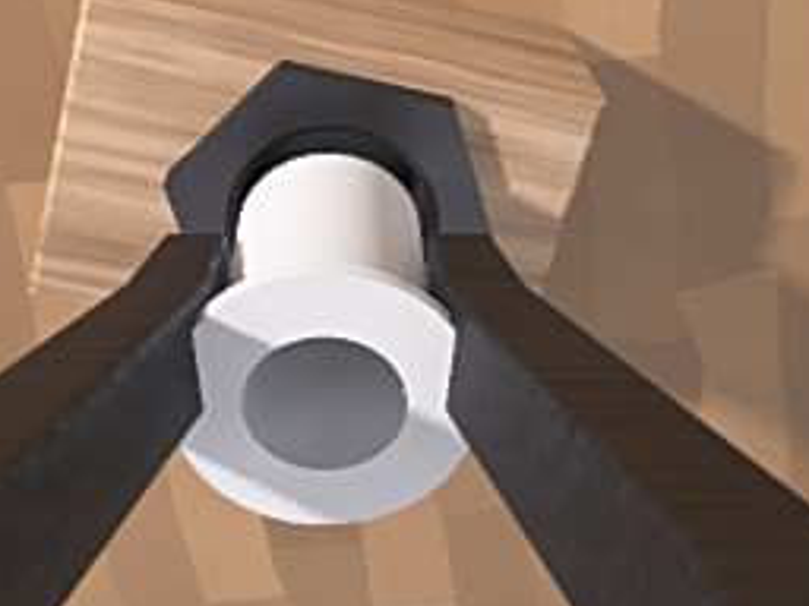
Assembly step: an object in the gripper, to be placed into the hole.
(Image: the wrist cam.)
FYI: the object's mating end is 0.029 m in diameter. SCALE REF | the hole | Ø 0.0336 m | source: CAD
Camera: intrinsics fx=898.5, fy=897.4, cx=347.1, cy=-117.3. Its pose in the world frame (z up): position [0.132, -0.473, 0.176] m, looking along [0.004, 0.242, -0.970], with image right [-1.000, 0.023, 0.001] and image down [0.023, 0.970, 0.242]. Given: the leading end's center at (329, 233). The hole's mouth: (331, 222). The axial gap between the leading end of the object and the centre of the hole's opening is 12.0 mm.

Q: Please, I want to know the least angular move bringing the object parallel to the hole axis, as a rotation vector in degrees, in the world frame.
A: [2, 0, 0]
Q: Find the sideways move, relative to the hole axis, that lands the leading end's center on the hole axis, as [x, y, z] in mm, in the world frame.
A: [0.0, 6.2, 0.0]
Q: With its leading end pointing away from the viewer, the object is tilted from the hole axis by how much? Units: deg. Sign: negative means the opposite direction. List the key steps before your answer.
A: If it were straight, the object would be seen about 35° from end-on
It's seen about 37° from end-on
Its back end leans 37 - 35 = 2° away from the viewer, so its leading end points toward the viewer
Answer: -2
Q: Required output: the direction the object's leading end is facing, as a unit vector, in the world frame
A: [0.00, -0.03, -1.00]
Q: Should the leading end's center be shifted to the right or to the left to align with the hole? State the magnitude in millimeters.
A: 0.3 mm right
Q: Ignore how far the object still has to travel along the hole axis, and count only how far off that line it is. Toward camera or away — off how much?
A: 6.2 mm toward the camera.
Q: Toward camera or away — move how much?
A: 6.2 mm away from the camera.
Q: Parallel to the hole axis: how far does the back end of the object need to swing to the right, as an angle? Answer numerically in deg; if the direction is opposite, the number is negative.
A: 0
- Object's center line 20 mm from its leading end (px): (326, 326)
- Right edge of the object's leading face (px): (419, 235)
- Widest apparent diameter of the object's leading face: 180 px
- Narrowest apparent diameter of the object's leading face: 152 px
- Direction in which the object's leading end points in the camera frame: [0.00, -0.27, 0.96]
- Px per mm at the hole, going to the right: 5.7
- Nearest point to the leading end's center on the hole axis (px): (330, 266)
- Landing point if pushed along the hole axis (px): (330, 190)
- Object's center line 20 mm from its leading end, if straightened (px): (327, 322)
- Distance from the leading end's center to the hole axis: 6.2 mm
